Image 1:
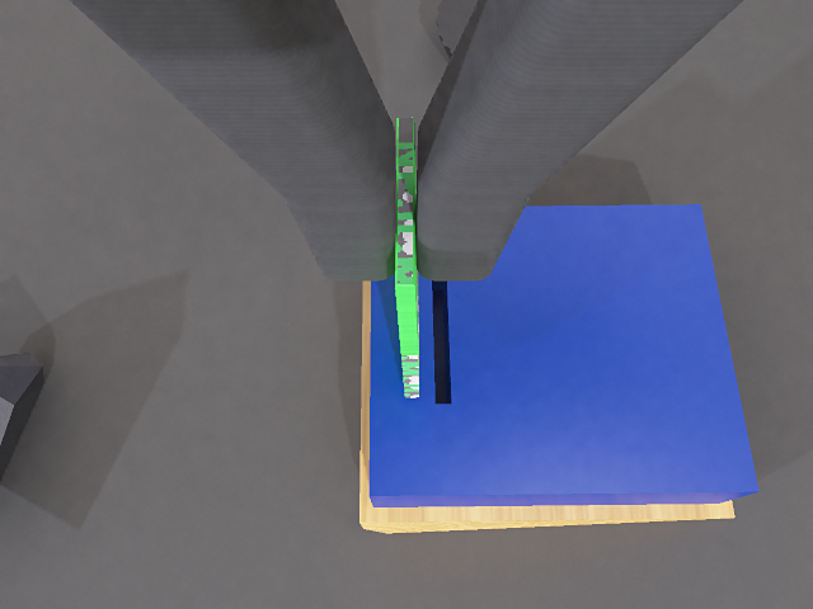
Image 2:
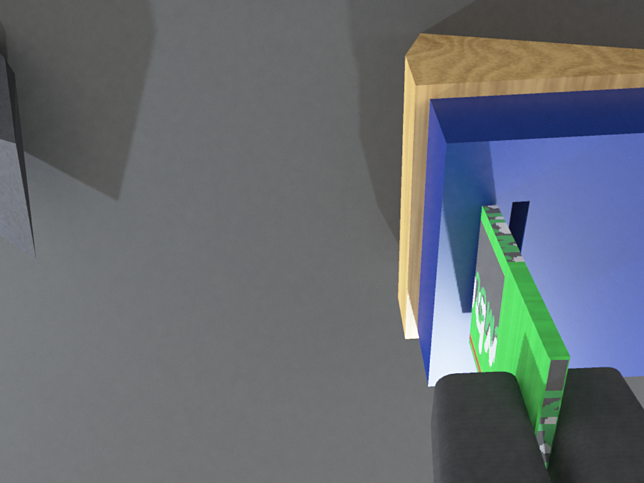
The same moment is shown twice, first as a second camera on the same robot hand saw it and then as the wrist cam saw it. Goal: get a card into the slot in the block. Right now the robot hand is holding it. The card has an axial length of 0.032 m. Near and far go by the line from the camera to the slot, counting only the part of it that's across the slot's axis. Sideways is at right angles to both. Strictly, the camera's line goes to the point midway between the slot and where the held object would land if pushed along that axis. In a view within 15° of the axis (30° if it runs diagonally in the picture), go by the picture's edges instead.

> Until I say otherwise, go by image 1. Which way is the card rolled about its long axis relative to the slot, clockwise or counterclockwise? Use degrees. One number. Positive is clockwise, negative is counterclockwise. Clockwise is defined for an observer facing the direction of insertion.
+1
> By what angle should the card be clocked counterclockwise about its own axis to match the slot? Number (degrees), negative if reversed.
+1
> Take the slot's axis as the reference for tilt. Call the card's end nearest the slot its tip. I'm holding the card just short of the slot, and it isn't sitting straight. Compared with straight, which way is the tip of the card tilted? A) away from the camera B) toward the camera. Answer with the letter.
B
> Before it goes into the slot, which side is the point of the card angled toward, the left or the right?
It's angled toward the right.
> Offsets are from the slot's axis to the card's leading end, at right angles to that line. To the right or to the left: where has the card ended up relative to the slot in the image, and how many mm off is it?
To the left, 4.5 mm
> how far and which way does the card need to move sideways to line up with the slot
4.5 mm right
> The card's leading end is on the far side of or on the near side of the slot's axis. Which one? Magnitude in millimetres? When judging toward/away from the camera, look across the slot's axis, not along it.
0.4 mm to the near side
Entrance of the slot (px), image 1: (441, 328)
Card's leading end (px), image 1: (412, 324)
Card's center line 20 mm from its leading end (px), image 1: (408, 253)
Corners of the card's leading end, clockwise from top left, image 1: (405, 259), (418, 259), (419, 397), (405, 398)
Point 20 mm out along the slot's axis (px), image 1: (448, 272)
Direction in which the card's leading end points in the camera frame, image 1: [0.03, 0.49, 0.87]
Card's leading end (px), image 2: (482, 277)
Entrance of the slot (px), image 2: (510, 269)
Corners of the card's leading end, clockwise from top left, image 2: (481, 205), (497, 204), (482, 340), (468, 341)
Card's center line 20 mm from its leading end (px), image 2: (515, 368)
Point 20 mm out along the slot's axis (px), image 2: (551, 370)
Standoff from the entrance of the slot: 1.5 mm
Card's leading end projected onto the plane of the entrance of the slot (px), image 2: (479, 271)
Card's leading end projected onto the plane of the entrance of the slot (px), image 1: (412, 328)
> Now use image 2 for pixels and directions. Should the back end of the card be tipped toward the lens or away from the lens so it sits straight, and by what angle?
Away from the lens, 6°
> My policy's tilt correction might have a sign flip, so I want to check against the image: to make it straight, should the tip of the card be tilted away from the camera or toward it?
The tip should be tilted toward the camera.
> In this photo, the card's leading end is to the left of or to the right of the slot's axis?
Left
